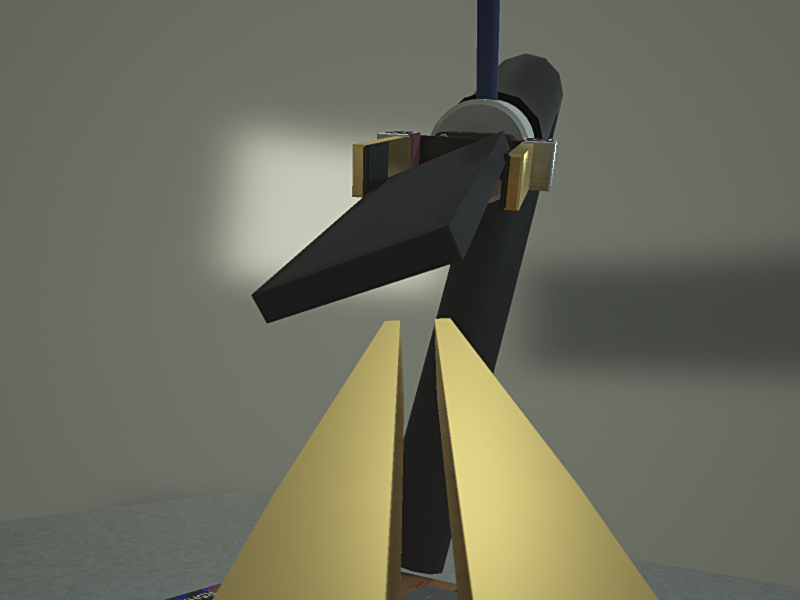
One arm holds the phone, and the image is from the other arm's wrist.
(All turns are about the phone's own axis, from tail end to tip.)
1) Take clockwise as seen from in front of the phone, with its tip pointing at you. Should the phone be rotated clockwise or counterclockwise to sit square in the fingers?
Clockwise
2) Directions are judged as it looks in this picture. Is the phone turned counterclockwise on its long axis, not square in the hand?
Yes
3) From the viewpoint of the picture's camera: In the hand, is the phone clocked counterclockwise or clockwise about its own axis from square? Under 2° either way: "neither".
Counterclockwise
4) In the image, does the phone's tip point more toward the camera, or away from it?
Toward
